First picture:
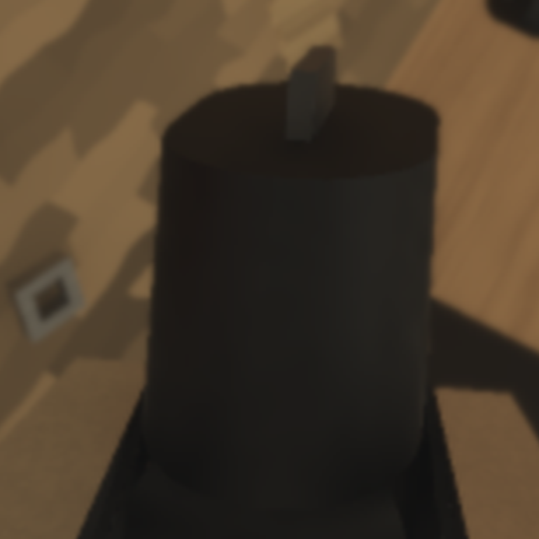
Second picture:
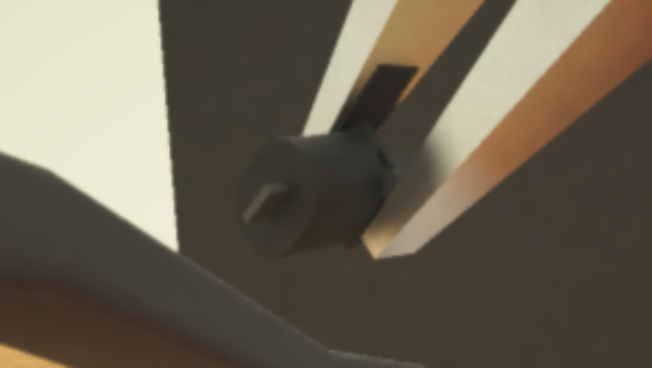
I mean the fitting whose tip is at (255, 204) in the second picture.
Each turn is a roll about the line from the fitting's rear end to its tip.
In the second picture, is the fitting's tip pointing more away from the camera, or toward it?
Toward
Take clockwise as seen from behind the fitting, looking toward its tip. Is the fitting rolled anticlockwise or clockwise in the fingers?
Anticlockwise
